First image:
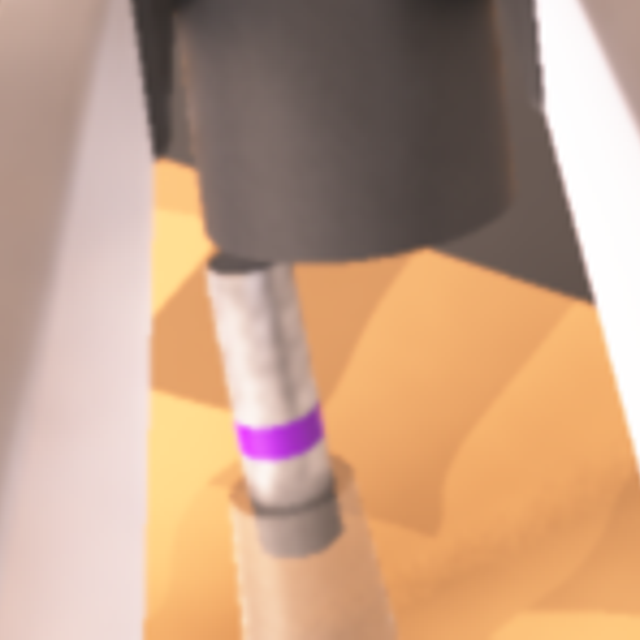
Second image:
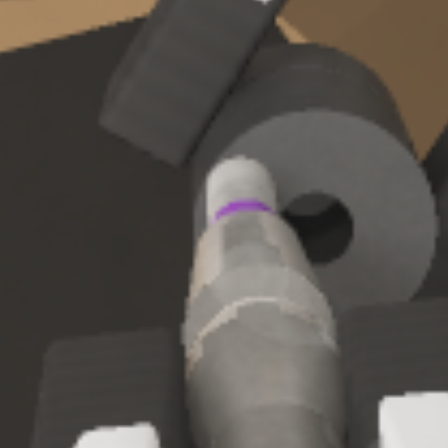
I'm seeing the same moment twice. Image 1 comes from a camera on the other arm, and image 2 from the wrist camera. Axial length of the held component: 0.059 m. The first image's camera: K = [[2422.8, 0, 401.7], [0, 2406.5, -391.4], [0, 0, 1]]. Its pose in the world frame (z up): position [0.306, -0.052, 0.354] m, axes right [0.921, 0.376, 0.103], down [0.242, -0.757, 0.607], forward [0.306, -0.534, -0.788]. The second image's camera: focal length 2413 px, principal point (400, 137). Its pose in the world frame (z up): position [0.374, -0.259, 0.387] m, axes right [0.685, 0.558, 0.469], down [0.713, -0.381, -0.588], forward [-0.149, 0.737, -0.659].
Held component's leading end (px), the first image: (247, 257)
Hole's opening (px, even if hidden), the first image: (360, 206)
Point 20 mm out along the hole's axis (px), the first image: (403, 570)
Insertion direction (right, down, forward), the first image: [-0.11, -0.99, -0.08]
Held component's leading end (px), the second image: (239, 188)
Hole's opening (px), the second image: (315, 229)
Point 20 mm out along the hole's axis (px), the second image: (334, 318)
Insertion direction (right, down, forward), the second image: [-0.09, -0.23, 0.97]
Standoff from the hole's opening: 1.8 mm
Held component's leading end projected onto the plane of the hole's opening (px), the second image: (238, 182)
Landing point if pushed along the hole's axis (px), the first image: (243, 223)
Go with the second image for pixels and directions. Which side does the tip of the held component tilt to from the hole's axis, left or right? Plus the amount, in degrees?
0°
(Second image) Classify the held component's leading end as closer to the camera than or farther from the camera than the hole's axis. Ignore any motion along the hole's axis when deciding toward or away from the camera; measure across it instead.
Closer
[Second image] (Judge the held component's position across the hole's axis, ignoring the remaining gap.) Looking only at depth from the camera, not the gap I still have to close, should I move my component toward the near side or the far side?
Toward the far side.
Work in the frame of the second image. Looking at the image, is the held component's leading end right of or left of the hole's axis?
Left
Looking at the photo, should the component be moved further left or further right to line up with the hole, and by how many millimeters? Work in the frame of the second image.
Further right, 4.6 mm
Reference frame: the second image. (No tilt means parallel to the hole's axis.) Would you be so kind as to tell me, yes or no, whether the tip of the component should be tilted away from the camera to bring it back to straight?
Yes
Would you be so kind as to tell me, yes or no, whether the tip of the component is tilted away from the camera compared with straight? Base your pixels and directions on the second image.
No
